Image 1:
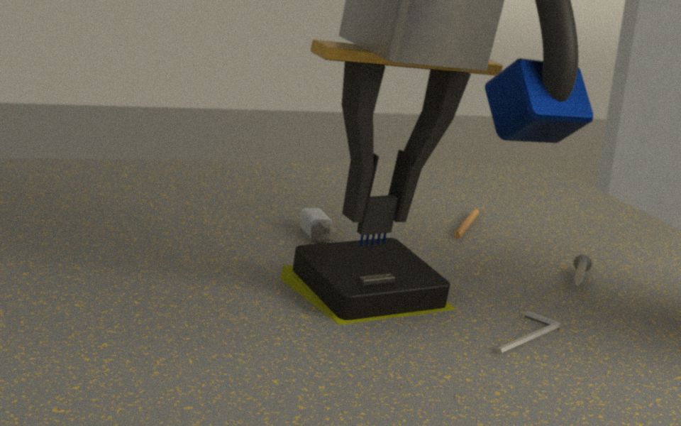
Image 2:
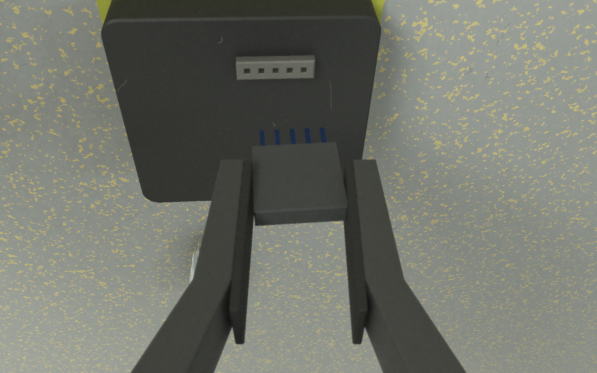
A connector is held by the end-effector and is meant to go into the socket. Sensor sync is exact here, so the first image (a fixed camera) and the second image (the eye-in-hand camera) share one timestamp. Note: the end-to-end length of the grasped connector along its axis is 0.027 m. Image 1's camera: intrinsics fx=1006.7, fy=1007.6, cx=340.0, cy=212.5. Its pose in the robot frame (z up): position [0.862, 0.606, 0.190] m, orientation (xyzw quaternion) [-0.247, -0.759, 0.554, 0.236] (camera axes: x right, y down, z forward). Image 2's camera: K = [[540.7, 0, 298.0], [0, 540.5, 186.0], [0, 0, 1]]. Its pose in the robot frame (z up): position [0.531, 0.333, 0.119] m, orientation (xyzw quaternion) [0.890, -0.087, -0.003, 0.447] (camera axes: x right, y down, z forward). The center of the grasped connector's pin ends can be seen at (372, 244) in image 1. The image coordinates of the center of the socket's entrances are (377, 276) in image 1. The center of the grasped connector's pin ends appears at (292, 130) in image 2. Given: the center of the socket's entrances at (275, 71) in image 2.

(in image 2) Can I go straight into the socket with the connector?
Not yet. Shift the connector 3 mm left and 6 mm toward the camera. Then guide it straight in.
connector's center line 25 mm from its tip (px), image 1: (379, 200)
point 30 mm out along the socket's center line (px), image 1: (386, 224)
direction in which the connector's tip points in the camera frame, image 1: [-0.14, 0.92, 0.37]
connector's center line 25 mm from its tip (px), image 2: (300, 211)
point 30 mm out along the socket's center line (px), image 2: (282, 153)
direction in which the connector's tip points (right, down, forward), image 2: [-0.08, -0.72, 0.69]
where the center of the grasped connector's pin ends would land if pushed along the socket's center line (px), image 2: (287, 89)
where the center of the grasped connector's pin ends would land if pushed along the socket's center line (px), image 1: (367, 272)
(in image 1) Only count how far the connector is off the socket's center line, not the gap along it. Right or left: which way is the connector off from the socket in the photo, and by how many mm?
Left, 6 mm
